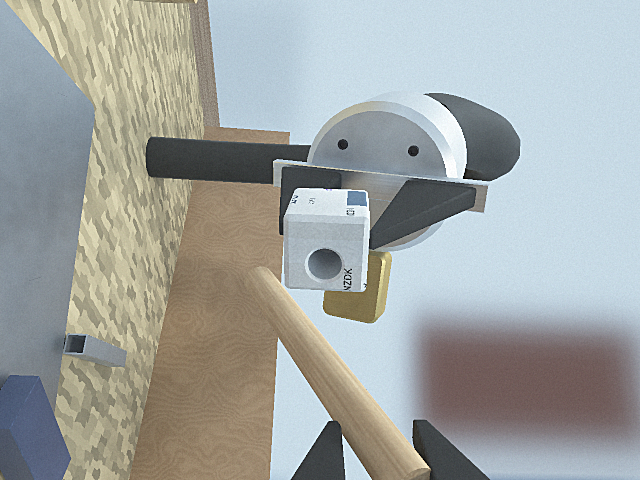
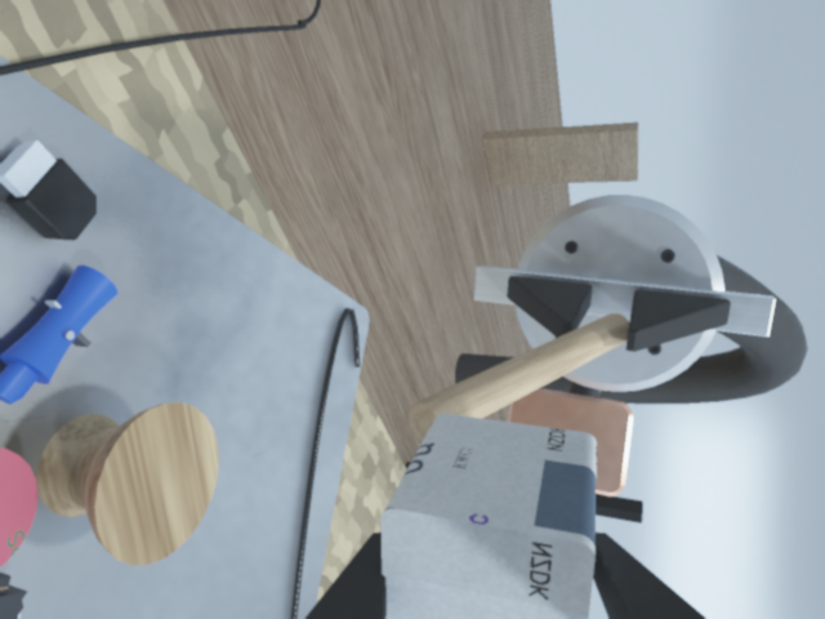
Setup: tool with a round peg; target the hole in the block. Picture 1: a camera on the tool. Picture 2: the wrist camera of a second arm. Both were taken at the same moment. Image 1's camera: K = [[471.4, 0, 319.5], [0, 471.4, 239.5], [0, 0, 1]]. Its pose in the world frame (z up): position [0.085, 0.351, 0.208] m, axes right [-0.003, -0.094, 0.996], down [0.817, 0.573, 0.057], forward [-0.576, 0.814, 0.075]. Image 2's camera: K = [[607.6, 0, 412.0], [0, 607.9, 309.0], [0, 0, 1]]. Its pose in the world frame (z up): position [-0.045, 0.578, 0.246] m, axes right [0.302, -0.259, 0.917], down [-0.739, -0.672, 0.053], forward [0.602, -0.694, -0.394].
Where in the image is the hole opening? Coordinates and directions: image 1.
(324, 265)

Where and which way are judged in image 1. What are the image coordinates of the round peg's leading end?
(258, 280)

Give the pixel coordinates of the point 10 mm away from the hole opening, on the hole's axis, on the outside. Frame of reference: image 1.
(322, 279)

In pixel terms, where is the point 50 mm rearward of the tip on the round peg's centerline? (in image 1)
(334, 383)

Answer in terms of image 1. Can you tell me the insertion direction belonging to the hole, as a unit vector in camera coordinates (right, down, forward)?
[0.07, -0.39, 0.92]

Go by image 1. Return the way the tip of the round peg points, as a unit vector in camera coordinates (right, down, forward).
[-0.43, -0.38, 0.82]

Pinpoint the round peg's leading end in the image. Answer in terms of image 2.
(423, 423)

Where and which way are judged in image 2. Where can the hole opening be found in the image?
(510, 469)

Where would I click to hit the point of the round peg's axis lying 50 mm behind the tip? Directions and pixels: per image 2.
(561, 355)

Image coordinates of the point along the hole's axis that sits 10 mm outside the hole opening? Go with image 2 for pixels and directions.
(517, 442)

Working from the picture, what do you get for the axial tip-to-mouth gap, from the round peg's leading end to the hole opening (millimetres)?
12 mm

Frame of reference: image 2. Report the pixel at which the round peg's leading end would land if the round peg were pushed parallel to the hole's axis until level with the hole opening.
(406, 452)

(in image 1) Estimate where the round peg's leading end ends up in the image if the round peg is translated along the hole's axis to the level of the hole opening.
(265, 263)

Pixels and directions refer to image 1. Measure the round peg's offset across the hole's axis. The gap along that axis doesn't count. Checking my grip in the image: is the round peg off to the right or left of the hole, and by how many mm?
Left, 19 mm

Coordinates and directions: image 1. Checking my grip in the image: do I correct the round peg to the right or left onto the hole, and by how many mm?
Right, 19 mm

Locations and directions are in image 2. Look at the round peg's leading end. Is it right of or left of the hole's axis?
left
